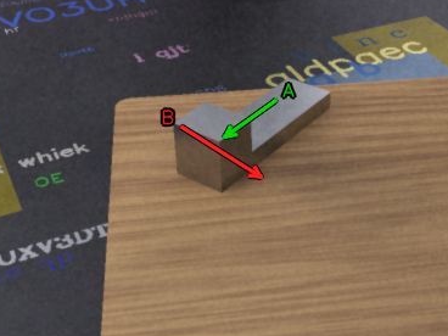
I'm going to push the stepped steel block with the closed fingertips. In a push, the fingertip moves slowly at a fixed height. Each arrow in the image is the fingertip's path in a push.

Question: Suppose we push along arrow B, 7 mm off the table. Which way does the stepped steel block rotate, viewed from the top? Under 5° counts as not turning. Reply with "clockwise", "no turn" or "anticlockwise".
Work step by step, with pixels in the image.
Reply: The push goes from [181, 127] to [260, 176].
In the image, it goes mostly right.
The center of mass is at [244, 132]. Projected to the push's height, it's at [245, 139].
The push's line passes below the center of mass.
Pushing right, below the center of mass, turns it counterclockwise.
Answer: anticlockwise
